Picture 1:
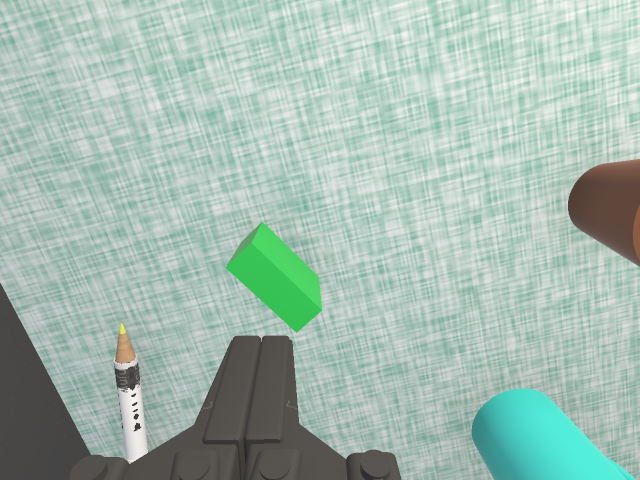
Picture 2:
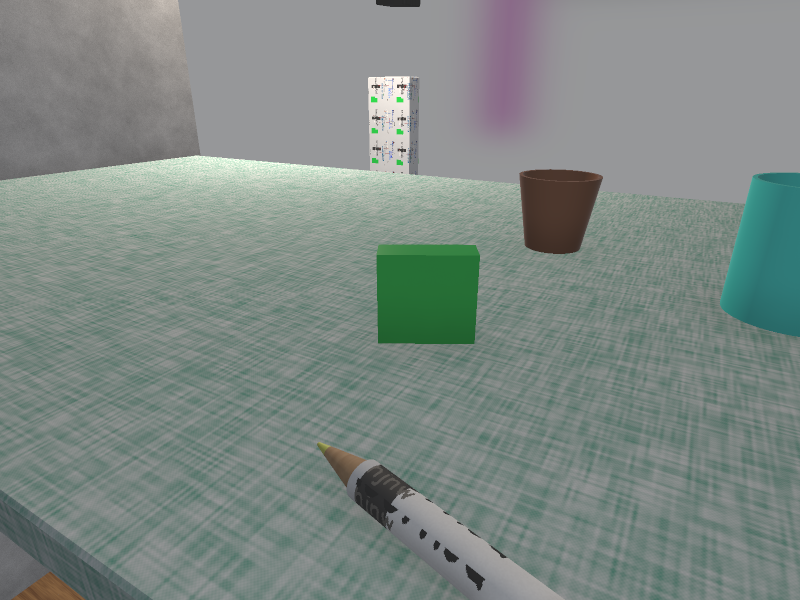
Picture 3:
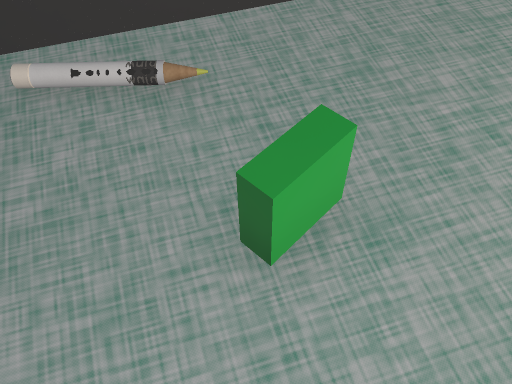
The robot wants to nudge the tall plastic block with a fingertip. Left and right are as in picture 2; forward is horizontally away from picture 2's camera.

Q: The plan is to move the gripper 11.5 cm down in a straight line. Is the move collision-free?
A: Yes.
